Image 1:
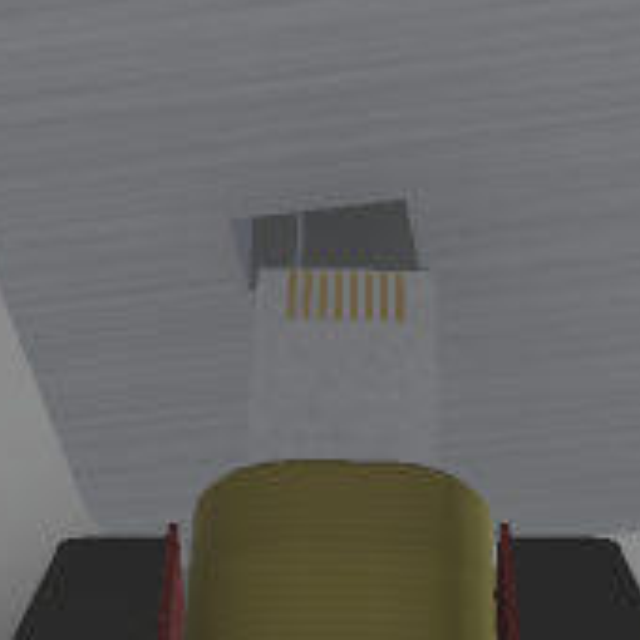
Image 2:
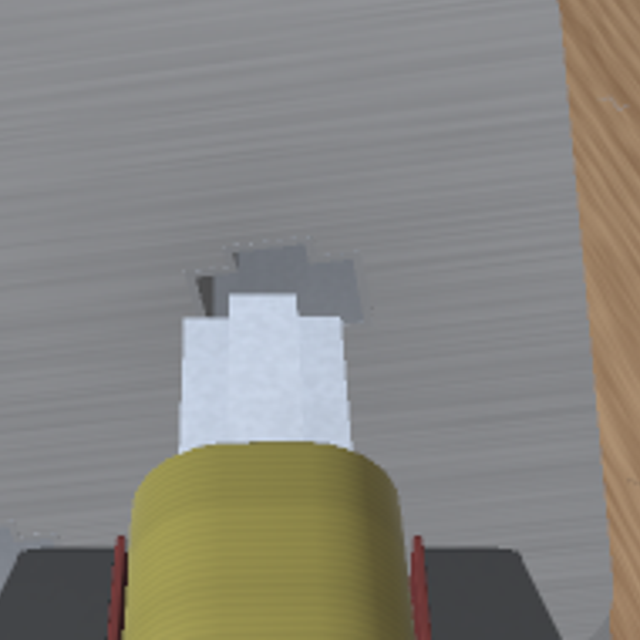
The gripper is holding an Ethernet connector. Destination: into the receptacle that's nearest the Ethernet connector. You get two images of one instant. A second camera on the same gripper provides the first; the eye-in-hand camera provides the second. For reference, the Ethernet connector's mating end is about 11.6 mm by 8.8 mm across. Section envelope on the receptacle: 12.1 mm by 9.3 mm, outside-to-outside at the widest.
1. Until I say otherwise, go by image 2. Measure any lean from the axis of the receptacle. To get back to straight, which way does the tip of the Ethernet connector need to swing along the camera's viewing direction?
Toward the camera
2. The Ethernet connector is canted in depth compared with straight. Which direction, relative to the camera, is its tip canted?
Away from the camera
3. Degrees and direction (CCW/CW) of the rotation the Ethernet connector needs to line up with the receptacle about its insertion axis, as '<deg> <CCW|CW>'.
9 CCW
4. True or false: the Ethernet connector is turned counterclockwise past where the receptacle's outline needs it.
False
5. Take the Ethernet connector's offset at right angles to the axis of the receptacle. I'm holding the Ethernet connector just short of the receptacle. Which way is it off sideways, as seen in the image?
Left.
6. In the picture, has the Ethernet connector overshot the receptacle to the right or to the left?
It has overshot to the left.
